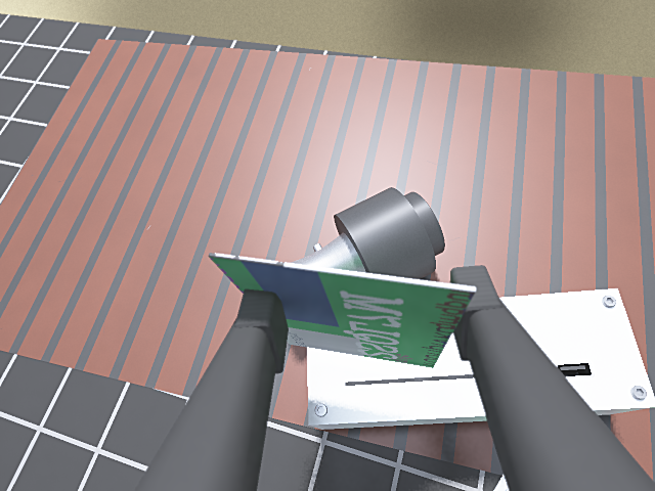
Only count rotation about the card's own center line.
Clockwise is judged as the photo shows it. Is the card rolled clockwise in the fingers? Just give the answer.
yes
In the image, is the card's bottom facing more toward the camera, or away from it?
away
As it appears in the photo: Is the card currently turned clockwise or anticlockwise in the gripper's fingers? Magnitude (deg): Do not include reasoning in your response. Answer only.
clockwise, 13.1 deg
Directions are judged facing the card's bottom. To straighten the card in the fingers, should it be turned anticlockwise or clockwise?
clockwise
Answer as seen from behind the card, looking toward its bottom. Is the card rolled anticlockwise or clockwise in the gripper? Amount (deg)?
clockwise, 13.1 deg
